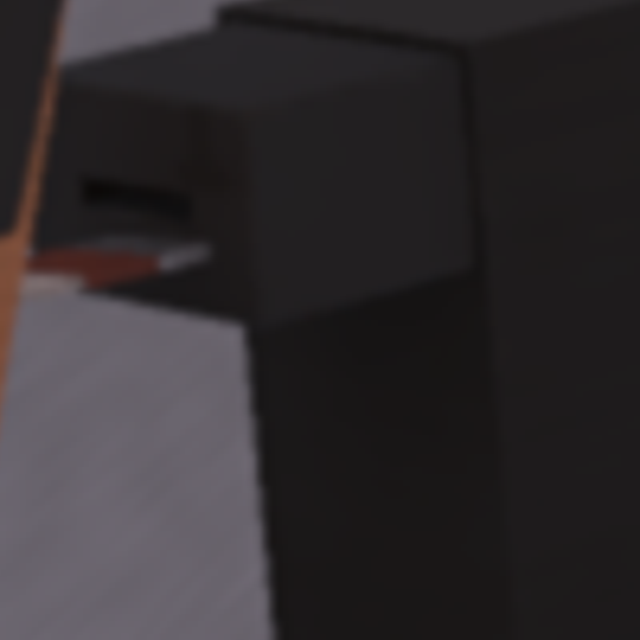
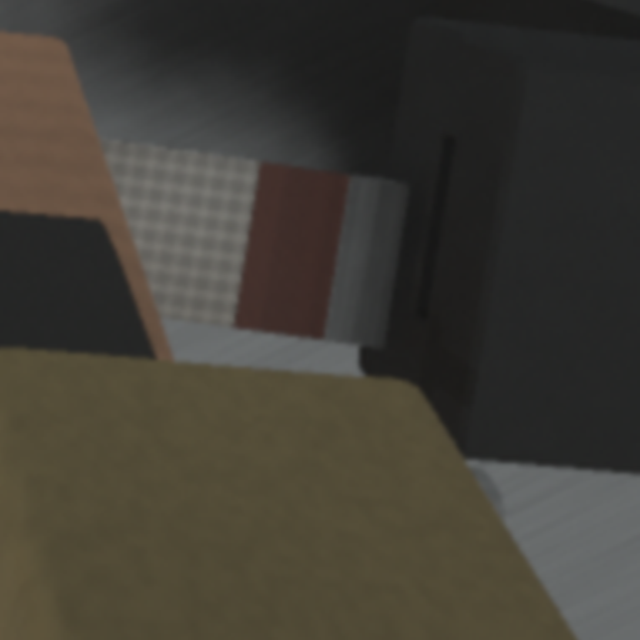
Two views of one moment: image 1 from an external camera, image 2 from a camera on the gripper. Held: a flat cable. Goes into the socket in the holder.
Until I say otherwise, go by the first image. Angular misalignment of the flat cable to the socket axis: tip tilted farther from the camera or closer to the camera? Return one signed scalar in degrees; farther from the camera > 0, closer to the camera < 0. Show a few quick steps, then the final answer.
Tip at (160,246)
10 mm back along its center line: (36,278)
If it were straight, that would be at (40,279)
The difference has a component of 3.8 px farther from the camera
At about 8.95 px/mm, that's 3.8 / 8.95 = 0.4 mm
Its back end leans asin(0.4 / 10) = 2° that way, so its tip points closer to the camera
Answer: -2
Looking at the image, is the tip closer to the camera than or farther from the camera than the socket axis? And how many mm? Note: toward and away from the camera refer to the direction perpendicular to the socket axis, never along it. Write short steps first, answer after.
The first image: tip at (160,246), socket at (133,200)
The second image: tip at (393,265), socket at (431,226)
Let g be the gap along the axis, d the offset away from the first image's camera, and s the offset downward in the first image
s ≈ 3.4 mm
In the first image it looks -0.9 mm out along the axis: 0.8 g + 0.59 d = -0.9
In the second image it looks 2.7 mm across the axis (down is positive): -1.0 d + 0.03 s = 2.7
Solving: g = 0.8 mm, d = -2.6 mm
Answer: closer, 2.6 mm
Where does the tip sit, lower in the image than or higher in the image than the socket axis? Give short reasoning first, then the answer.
Tip at (160,246), socket at (133,200)
Gap along the axis ≈ 0.8 mm
Pushed straight in, it lands at (169,243)
Its miss has a component of 51.3 px down in the image
Scale that way ≈ 15.0 px/mm
Offset = 51.3 / 15.0 = 3.4 mm
Answer: lower
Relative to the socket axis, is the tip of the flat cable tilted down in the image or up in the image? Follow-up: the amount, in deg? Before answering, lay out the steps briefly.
Tip at (160,246)
10 mm back along its center line: (36,278)
If it were straight, that would be at (40,279)
The difference has a component of 1.5 px up in the image
At about 15.33 px/mm, that's 1.5 / 15.33 = 0.1 mm
Its back end leans asin(0.1 / 10) = 1° that way, so its tip points down in the image
Answer: down, 1°
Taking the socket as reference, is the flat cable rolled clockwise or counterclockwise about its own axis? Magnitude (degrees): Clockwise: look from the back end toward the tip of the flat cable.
counterclockwise, 5°
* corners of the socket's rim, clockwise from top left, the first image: (78,177), (187,197), (190,223), (80,203)
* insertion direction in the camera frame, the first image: [0.69, -0.22, 0.69]
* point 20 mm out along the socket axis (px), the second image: (124,196)
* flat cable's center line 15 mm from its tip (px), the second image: (169,233)
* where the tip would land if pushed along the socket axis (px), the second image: (405,266)
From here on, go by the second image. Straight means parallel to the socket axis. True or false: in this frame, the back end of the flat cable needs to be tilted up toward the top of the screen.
False
